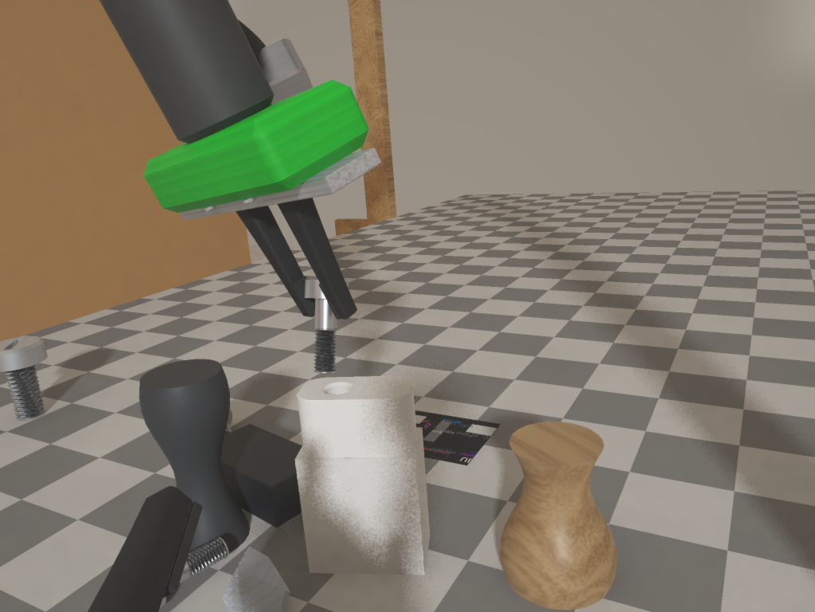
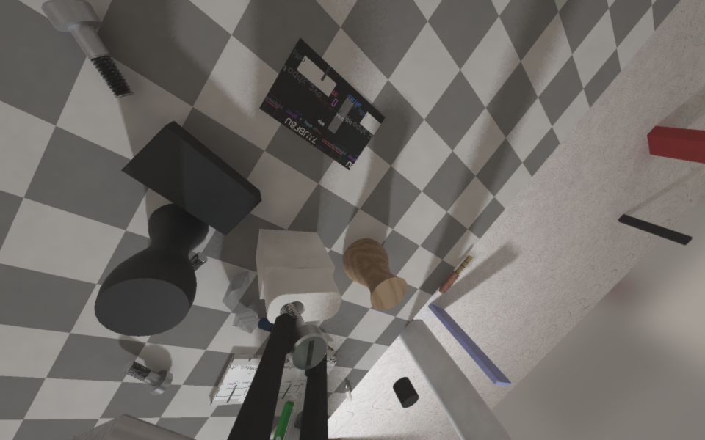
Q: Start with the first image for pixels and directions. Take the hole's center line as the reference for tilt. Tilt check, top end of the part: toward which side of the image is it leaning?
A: Right

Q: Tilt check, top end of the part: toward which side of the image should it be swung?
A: Left

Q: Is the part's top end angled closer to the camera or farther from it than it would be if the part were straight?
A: It's angled farther from the camera.

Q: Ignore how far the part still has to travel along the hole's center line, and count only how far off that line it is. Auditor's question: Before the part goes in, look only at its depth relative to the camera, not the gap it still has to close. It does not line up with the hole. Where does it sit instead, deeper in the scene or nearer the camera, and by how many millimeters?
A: Deeper in the scene, 7 mm

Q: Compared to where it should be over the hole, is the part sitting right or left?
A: left

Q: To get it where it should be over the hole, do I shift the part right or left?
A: right

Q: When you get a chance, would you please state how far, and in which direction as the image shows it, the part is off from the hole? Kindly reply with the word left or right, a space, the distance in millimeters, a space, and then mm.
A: left 5 mm
